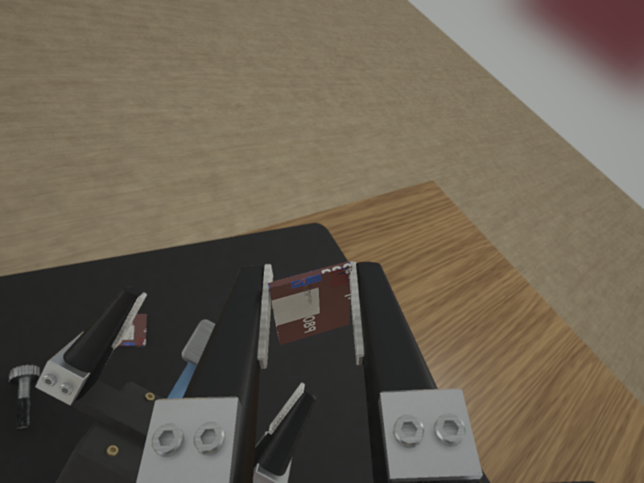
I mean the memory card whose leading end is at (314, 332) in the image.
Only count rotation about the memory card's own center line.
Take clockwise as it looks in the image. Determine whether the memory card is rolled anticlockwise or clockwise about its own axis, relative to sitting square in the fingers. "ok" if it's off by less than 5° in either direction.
anticlockwise

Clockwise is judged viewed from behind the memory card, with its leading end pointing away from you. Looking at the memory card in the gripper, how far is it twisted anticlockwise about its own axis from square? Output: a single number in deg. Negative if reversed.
17
